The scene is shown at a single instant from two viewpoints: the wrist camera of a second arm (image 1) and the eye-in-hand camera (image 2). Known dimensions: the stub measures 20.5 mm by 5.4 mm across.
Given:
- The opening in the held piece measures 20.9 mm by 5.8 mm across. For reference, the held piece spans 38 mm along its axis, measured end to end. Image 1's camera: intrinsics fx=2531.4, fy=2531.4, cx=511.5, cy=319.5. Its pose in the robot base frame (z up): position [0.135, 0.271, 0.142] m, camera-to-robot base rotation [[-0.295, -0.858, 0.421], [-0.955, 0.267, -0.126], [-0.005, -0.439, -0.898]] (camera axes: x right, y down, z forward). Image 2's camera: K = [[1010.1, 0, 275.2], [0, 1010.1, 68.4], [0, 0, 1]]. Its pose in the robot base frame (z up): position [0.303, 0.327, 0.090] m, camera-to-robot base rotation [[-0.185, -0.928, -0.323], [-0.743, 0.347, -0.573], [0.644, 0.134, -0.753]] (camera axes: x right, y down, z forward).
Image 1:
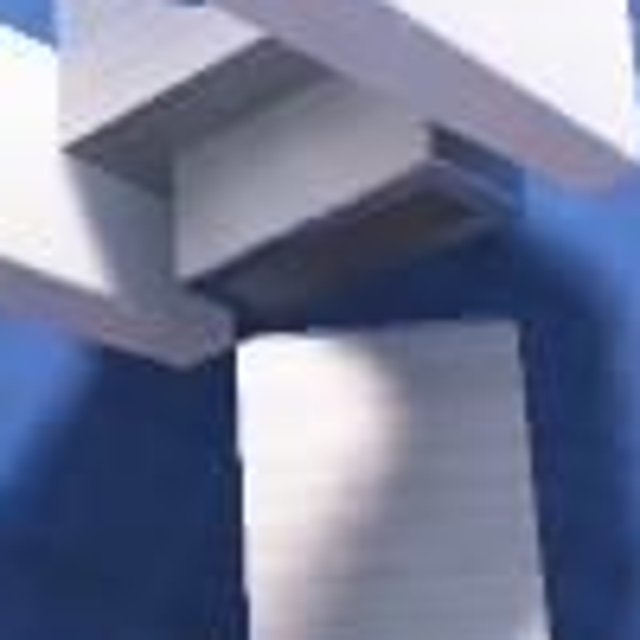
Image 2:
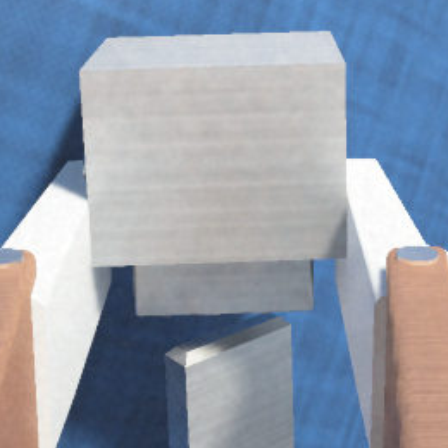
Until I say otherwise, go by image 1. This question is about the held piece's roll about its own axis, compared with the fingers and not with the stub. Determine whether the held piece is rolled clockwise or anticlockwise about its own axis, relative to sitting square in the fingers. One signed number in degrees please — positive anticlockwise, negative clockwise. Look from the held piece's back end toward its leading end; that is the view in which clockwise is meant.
0

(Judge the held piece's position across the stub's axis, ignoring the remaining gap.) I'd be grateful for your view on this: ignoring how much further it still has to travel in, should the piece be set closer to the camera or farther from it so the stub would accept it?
farther

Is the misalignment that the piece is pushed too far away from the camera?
No

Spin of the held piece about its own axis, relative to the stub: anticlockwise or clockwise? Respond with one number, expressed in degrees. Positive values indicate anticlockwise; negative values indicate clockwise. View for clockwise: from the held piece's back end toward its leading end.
-39

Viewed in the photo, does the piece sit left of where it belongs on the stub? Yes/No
Yes

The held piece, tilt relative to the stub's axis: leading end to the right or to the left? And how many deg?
0 degrees

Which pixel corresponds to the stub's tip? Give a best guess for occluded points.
[377, 333]

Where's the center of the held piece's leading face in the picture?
[348, 249]

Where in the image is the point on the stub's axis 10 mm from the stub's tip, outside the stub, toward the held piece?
[368, 215]

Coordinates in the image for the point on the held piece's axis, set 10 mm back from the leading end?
[340, 134]

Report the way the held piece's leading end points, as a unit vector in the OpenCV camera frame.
[0.09, 0.89, -0.44]

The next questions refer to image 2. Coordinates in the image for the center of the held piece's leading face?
[225, 298]

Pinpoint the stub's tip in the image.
[229, 330]

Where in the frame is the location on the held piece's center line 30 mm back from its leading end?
[218, 105]

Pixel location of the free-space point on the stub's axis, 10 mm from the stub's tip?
[226, 270]

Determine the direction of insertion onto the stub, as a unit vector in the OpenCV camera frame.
[0.03, 0.98, 0.20]

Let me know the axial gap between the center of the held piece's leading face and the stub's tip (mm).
6.3 mm

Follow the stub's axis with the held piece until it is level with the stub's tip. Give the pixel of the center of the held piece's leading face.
[227, 337]

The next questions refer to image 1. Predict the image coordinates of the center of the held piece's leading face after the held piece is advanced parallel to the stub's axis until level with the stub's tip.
[354, 325]
